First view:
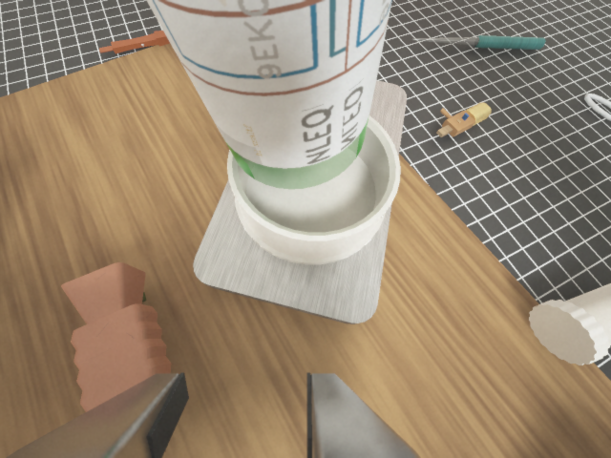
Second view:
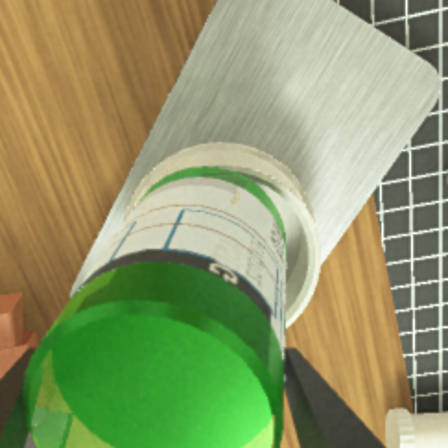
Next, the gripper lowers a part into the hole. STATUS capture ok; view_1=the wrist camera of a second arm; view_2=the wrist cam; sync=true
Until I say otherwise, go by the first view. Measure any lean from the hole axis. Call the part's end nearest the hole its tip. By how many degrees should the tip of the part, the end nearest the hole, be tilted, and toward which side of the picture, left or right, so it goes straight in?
6° to the left
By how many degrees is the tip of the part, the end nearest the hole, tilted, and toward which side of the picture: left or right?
6° to the right
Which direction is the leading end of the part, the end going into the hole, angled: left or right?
right
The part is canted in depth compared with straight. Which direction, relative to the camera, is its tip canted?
Away from the camera
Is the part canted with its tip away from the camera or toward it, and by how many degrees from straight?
Tip away from the camera, 3°
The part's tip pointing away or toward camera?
away
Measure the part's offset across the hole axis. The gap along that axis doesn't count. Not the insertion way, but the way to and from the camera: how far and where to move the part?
8.3 mm closer to the camera
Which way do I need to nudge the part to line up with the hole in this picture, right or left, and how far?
Right, 7.9 mm
